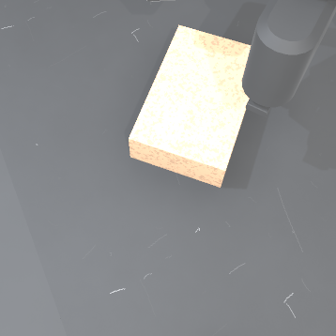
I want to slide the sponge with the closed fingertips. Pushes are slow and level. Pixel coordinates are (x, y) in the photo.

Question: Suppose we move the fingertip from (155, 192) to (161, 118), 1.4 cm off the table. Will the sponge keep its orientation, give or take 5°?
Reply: No.
